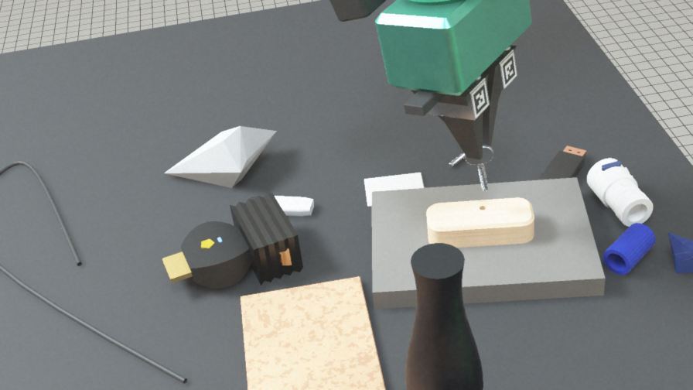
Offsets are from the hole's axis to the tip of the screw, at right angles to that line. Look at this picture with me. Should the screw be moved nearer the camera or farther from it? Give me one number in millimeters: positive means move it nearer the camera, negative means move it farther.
-2.1 mm
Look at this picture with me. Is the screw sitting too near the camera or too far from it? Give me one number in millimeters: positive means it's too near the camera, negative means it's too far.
+2.1 mm
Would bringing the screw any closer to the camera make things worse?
Yes
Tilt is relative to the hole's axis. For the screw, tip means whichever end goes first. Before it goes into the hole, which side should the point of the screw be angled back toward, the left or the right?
It should be angled back toward the left.
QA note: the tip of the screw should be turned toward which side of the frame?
Left
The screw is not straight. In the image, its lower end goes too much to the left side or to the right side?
right
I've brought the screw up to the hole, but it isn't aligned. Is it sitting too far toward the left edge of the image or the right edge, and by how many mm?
The right edge, 1.7 mm
